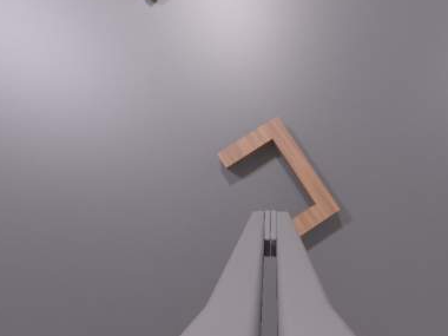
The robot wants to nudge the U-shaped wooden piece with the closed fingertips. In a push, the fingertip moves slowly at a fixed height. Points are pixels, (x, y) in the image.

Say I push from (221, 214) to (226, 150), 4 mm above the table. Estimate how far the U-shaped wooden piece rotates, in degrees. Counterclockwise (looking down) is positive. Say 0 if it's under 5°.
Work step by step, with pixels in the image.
In the image, it goes mostly up.
The center of mass is at (285, 176).
The push's line passes left of the center of mass.
Pushing up, left of the center of mass, turns it clockwise.
Answer: -15
